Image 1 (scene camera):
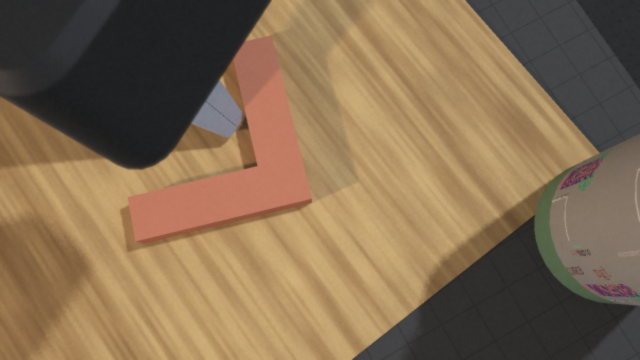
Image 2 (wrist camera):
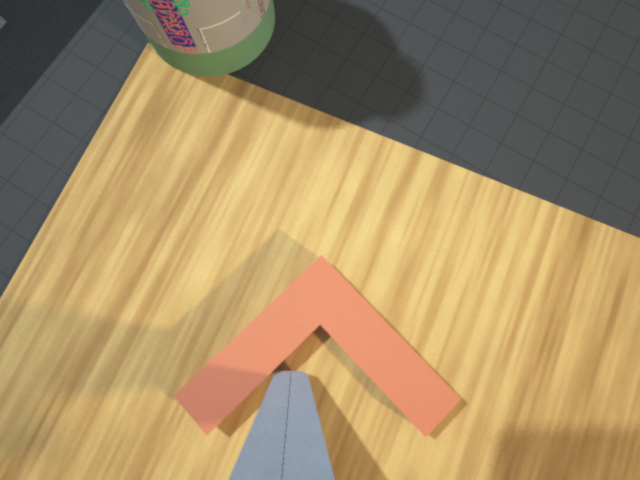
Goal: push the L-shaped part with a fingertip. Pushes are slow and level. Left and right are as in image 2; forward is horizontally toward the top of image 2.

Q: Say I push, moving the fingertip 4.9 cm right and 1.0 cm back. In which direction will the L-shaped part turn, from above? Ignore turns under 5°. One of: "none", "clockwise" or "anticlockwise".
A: anticlockwise

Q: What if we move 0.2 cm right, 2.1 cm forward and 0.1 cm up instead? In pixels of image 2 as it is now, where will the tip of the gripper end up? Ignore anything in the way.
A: (296, 317)
